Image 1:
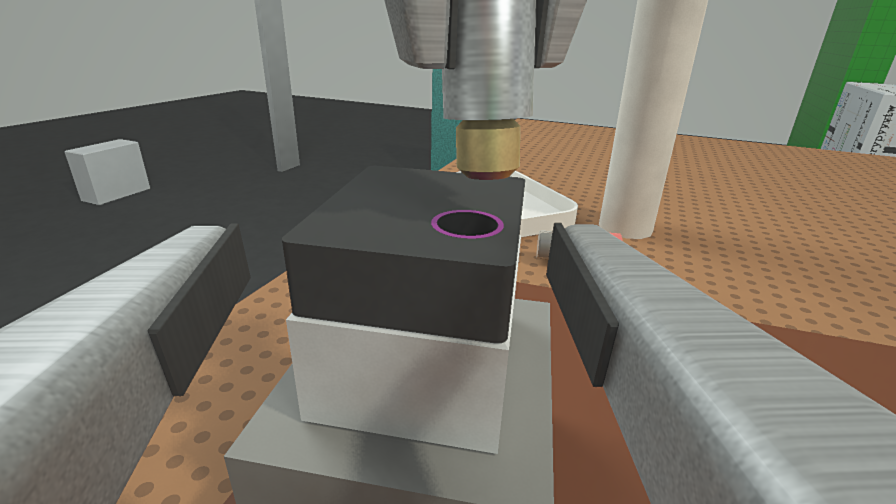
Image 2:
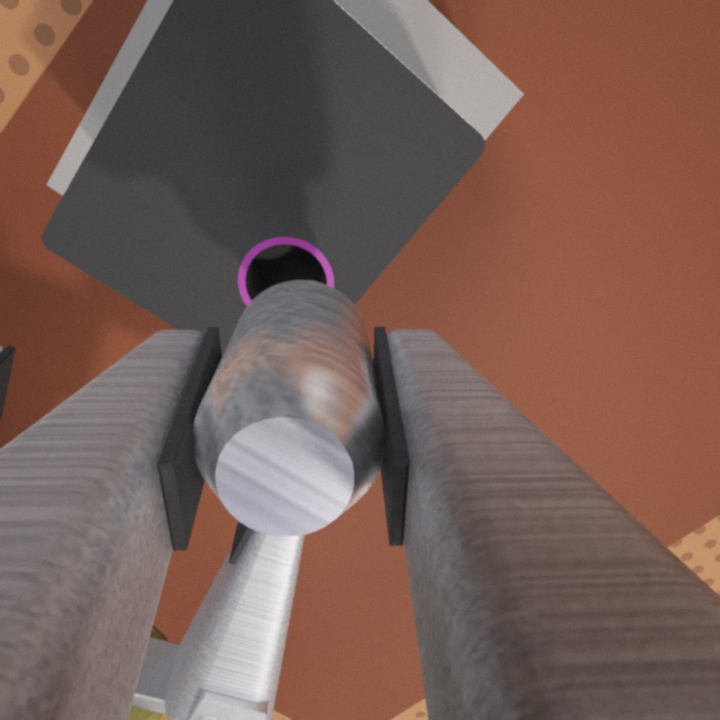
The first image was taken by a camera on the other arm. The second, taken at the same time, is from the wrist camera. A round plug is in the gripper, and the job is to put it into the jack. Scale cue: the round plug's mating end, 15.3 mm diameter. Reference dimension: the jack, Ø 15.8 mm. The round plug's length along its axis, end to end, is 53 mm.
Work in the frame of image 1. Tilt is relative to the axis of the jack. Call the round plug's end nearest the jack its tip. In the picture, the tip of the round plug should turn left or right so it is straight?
left
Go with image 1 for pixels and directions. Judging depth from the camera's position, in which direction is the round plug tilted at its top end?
Away from the camera's position
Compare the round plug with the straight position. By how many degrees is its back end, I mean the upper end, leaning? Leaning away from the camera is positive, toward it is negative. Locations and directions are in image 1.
+7°
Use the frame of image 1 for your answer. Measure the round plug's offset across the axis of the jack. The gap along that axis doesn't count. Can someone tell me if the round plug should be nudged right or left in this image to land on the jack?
It should be nudged left.
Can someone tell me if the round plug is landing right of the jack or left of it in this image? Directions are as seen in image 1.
It's landing right of it.
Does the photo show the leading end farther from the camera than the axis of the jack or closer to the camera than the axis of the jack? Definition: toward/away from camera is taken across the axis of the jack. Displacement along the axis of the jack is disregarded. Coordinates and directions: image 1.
farther
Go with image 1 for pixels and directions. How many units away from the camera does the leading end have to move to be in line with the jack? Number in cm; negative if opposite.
-0.1
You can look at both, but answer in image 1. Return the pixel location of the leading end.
[488, 175]
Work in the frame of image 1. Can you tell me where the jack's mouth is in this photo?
[467, 223]
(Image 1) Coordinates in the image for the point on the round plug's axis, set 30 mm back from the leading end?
[487, 42]
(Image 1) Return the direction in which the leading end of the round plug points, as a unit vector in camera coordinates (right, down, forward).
[0.03, 0.94, 0.33]
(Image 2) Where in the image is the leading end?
[305, 318]
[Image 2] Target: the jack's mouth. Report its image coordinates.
[286, 283]
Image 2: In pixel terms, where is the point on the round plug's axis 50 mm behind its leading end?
[287, 463]
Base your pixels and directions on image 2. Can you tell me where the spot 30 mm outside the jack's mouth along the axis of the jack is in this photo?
[273, 357]
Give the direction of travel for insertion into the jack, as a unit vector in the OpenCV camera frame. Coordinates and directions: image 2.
[-0.04, -0.49, 0.87]
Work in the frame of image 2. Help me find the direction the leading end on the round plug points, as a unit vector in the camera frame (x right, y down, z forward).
[-0.05, -0.37, 0.93]
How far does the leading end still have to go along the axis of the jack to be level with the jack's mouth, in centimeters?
1.3 cm
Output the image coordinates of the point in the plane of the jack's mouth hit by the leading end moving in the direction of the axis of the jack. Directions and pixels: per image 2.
[308, 291]
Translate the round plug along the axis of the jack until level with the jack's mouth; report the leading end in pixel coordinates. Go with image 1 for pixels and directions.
[484, 223]
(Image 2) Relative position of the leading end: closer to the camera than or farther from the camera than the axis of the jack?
farther
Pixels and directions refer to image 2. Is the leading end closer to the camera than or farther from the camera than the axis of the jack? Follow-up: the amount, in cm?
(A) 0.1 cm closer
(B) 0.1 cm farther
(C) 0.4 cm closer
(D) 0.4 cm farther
B
